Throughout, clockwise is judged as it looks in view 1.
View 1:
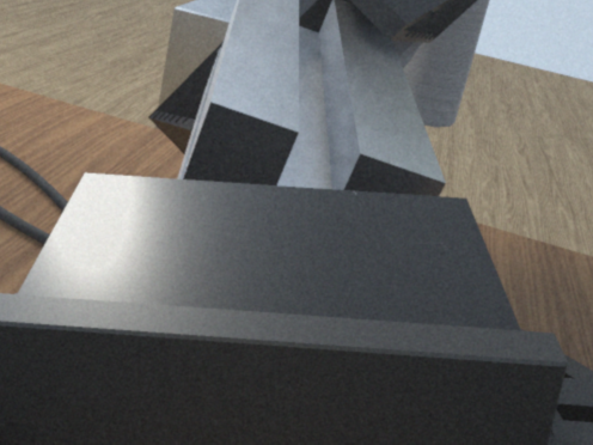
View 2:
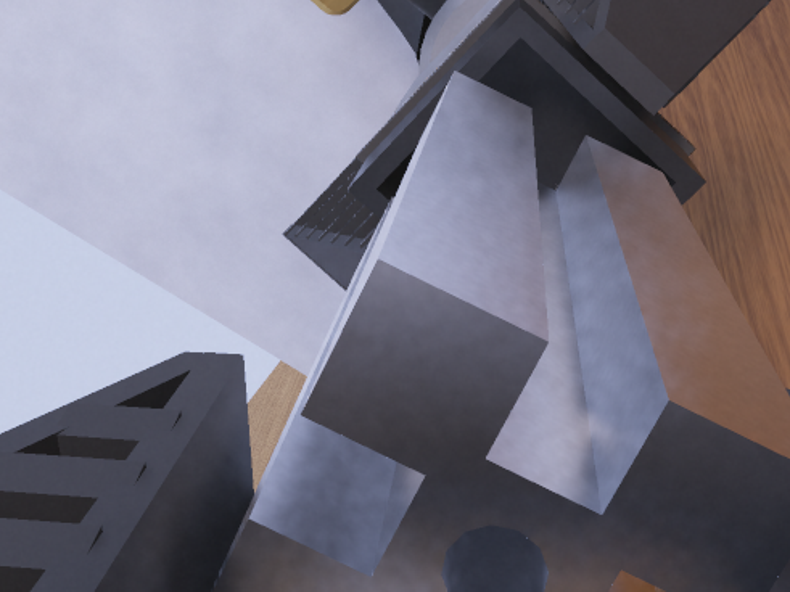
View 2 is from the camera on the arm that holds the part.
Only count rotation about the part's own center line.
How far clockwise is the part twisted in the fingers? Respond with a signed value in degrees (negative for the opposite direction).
-23.9
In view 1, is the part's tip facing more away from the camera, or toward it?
toward
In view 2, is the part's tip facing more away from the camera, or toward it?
away
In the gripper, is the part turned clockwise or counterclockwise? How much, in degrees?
23.9° counterclockwise
